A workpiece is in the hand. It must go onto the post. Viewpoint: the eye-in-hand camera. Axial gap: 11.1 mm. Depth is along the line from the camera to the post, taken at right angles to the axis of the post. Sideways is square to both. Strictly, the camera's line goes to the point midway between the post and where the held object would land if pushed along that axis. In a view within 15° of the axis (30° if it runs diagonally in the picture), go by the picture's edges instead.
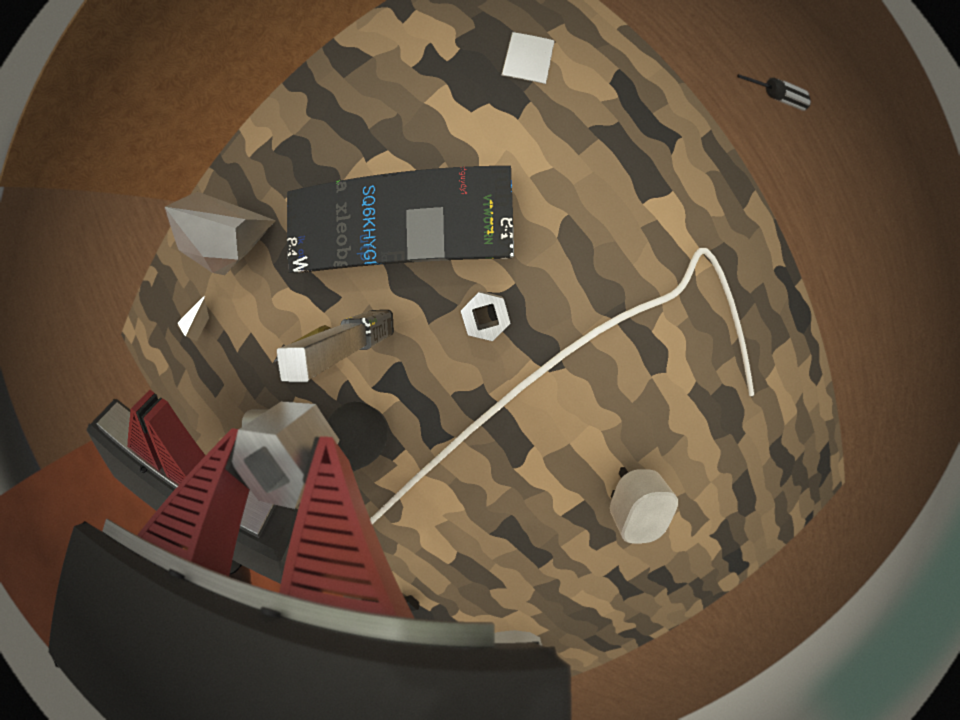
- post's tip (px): [292, 364]
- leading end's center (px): [304, 435]
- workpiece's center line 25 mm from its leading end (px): [266, 470]
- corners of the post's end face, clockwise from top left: [276, 348], [304, 347], [308, 381], [281, 381]
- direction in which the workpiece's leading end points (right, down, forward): [0.05, -0.23, 0.97]
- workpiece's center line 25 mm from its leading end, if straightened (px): [267, 470]
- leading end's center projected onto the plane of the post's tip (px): [317, 423]
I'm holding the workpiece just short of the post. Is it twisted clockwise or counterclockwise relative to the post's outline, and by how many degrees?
Counterclockwise, 29 degrees.
